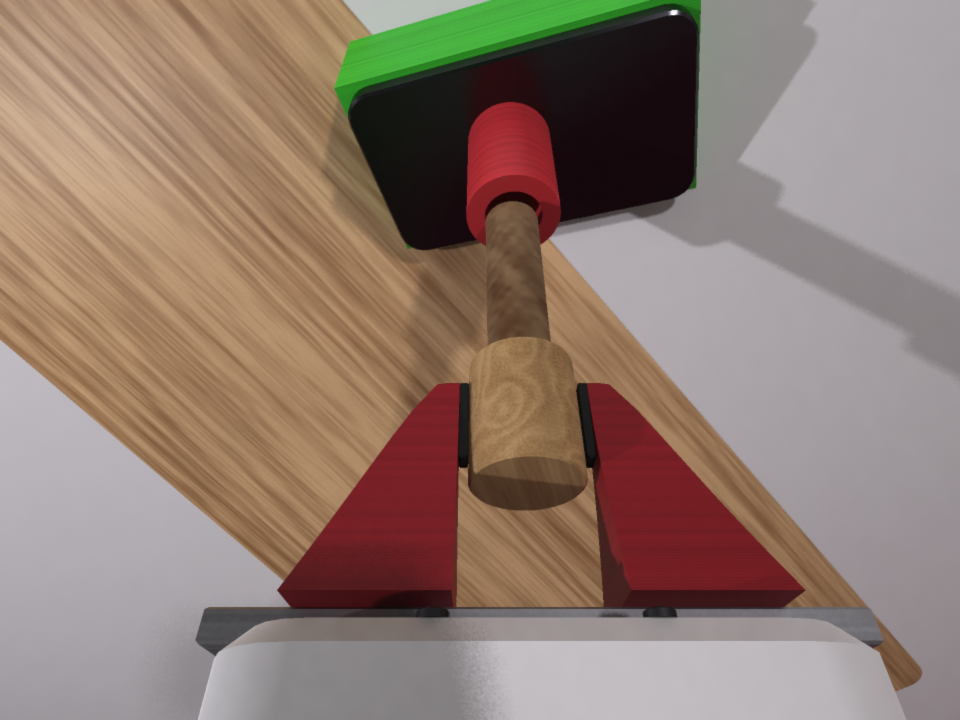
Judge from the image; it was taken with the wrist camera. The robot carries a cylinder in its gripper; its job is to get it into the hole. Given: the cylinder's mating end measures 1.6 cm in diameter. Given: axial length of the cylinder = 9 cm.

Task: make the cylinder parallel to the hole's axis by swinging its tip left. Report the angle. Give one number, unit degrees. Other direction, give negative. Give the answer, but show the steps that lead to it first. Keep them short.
Tip at (511, 220)
50 mm back along its center line: (519, 342)
If it were straight, that would be at (518, 342)
The difference has a component of 0.7 px right
At about 3.97 px/mm, that's 0.7 / 3.97 = 0.2 mm
Its rear end leans asin(0.2 / 50) = 0° that way
Answer: 0
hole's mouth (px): (513, 216)
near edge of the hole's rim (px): (512, 191)
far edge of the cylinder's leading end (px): (512, 237)
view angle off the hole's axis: 37°
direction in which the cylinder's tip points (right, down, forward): [0.00, -0.77, 0.64]
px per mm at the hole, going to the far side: 2.7
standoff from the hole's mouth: 2.6 mm
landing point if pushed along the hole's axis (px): (511, 215)
